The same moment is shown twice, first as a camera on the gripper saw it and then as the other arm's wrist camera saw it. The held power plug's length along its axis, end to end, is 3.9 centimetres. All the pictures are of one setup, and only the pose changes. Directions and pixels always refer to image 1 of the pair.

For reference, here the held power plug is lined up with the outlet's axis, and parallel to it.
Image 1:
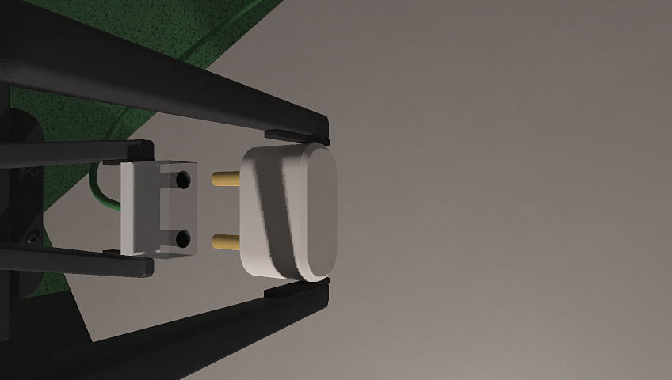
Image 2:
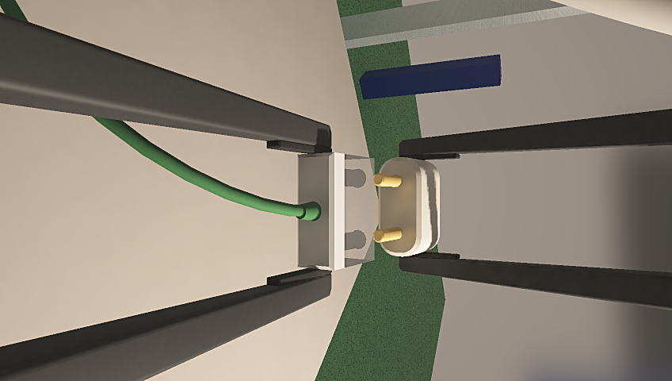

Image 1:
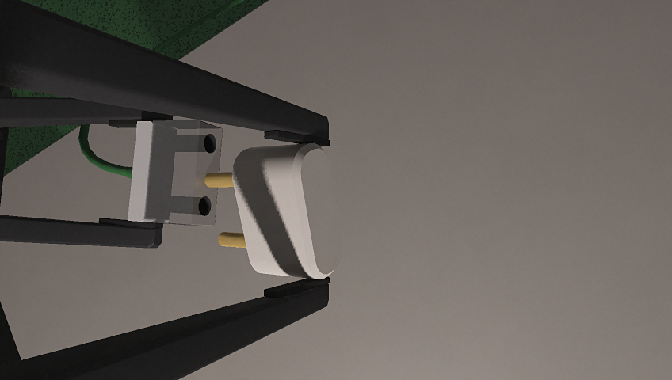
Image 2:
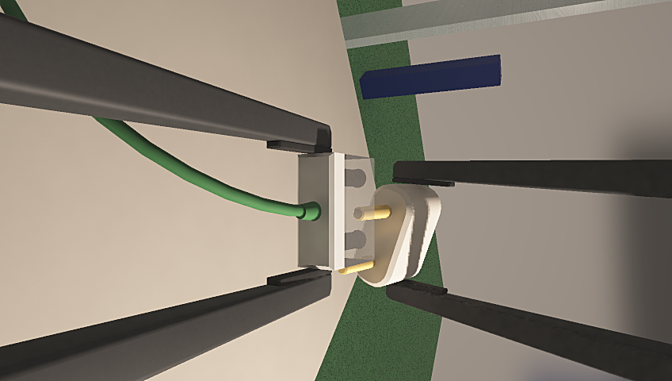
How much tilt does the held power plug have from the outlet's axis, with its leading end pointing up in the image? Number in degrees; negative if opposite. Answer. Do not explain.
-2
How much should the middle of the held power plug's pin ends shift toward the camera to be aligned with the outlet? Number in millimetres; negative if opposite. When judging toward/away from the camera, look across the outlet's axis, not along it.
3.0
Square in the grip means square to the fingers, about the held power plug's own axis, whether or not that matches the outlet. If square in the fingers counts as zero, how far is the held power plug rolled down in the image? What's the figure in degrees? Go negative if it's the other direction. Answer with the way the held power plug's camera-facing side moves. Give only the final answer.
17
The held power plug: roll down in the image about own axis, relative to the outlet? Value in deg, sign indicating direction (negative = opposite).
22
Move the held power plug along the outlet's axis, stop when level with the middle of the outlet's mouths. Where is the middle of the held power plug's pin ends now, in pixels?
(212, 209)
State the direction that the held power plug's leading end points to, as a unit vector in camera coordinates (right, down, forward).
[-0.86, 0.00, 0.51]

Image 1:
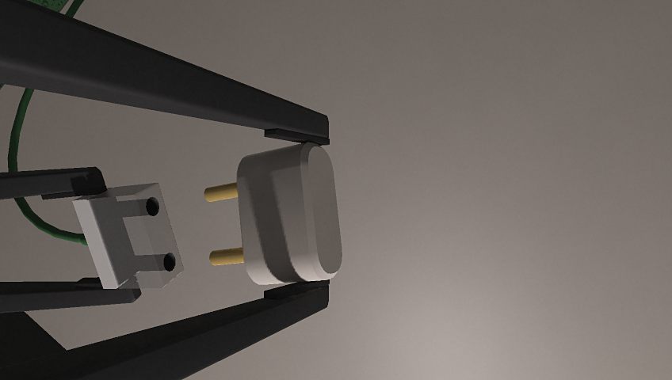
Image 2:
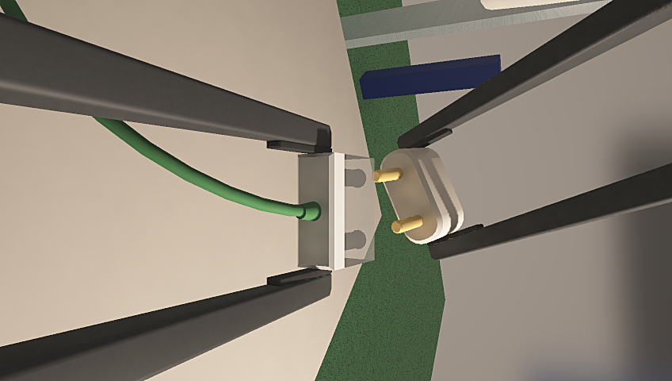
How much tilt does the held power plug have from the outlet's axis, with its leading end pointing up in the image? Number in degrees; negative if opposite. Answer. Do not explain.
-4
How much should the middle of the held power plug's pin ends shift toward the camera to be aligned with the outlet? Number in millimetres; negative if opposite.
-1.4
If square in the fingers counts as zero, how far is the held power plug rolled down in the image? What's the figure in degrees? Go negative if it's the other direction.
-2
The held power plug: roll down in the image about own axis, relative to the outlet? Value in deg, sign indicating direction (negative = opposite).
-23
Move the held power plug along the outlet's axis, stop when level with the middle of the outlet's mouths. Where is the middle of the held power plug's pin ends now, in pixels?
(158, 229)
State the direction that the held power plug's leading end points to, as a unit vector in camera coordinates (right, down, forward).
[-0.89, 0.14, 0.43]

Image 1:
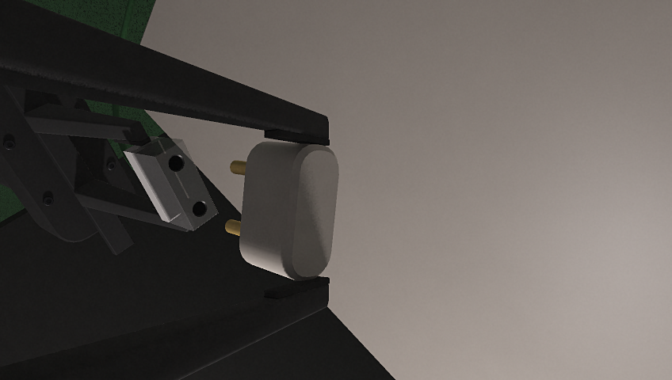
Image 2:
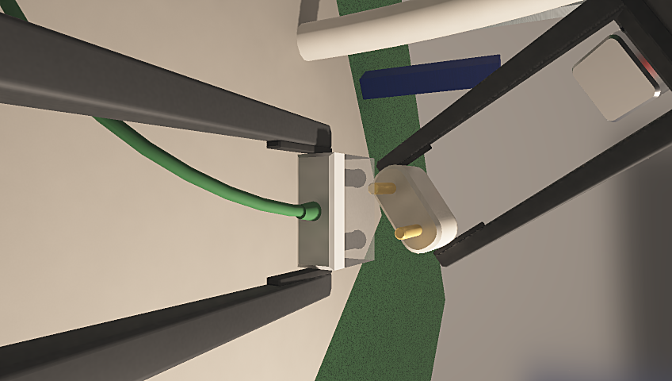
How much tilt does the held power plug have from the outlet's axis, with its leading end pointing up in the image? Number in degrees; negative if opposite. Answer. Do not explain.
-1
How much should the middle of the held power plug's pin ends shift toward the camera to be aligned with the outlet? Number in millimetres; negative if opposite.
2.0
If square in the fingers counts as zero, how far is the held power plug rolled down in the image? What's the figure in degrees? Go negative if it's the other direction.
-1
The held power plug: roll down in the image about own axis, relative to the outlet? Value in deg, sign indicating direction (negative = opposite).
-34
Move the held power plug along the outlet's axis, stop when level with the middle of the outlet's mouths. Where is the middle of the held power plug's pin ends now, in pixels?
(193, 187)
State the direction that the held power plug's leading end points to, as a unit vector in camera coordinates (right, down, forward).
[-0.72, -0.12, 0.69]

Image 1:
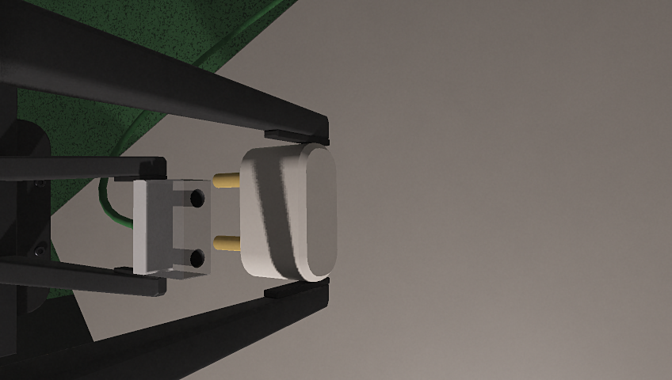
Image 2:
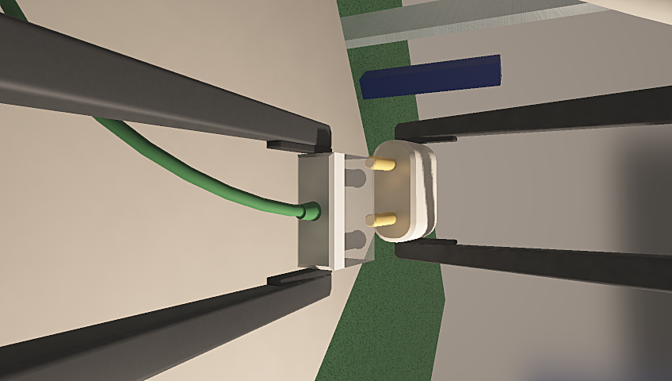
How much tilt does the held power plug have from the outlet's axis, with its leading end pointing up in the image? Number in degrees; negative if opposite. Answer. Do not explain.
-1
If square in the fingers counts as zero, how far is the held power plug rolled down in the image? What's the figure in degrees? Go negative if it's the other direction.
0
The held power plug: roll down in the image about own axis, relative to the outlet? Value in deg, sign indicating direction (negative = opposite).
0
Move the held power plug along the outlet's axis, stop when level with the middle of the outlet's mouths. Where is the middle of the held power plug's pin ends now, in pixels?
(197, 211)
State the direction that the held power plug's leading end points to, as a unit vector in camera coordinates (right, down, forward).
[-0.85, 0.02, 0.53]

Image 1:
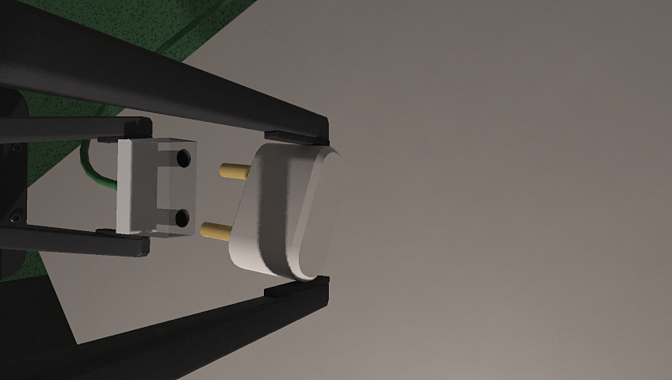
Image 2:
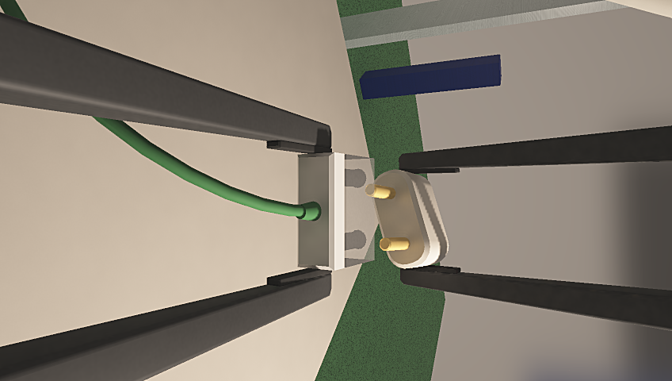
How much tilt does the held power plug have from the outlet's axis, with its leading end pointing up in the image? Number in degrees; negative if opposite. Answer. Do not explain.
4
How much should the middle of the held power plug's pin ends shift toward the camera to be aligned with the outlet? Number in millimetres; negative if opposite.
-0.2
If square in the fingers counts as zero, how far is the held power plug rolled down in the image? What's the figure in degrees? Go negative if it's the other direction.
-19
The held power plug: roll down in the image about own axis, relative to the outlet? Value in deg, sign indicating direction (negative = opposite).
-19
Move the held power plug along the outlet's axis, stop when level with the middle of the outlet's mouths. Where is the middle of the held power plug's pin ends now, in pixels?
(182, 197)
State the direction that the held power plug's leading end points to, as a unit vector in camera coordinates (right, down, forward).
[-0.87, -0.10, 0.48]
